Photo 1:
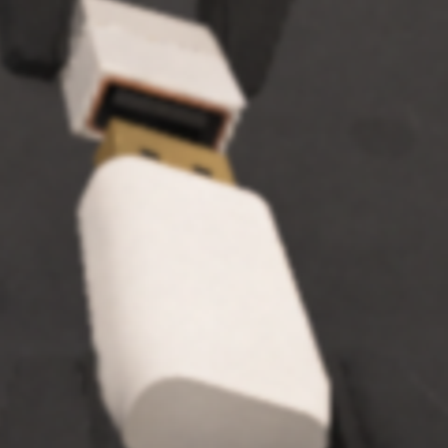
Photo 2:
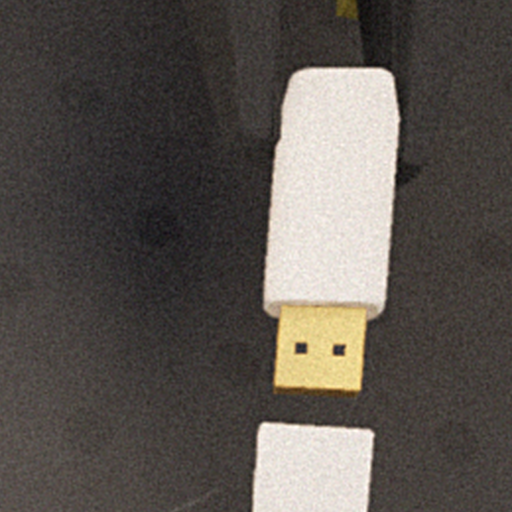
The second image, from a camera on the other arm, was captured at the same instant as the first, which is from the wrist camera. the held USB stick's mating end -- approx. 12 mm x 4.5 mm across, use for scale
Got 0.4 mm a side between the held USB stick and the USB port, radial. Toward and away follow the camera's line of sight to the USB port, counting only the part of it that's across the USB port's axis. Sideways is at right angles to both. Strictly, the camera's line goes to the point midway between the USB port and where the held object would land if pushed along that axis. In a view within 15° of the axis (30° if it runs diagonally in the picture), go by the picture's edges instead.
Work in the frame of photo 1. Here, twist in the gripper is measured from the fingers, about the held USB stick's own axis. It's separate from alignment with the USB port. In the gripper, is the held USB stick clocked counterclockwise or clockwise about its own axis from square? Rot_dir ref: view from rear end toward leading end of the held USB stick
clockwise
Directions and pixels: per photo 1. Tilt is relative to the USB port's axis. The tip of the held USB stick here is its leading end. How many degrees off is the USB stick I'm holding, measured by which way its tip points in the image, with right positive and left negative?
2°
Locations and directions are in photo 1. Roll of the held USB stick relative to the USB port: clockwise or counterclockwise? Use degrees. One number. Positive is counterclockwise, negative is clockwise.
-2
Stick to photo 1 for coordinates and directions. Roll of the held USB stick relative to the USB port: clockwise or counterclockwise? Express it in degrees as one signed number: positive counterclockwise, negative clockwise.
-2
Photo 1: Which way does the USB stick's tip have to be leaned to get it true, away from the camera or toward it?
Away
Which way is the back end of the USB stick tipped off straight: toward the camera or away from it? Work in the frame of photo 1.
The back end is tipped away from the camera.
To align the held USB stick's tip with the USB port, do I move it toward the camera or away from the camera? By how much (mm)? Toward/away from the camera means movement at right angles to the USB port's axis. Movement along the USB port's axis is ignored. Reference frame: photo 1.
toward, 1 mm
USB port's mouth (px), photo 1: (158, 120)
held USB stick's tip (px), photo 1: (160, 156)
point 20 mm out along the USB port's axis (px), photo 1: (186, 204)
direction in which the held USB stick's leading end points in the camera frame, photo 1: [0.02, -0.56, 0.83]
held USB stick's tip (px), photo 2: (315, 392)
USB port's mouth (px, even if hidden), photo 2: (313, 430)
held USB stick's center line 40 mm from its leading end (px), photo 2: (337, 121)
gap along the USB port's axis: 6 mm
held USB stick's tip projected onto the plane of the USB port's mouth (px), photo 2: (312, 431)
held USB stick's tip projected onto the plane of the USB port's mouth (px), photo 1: (153, 134)
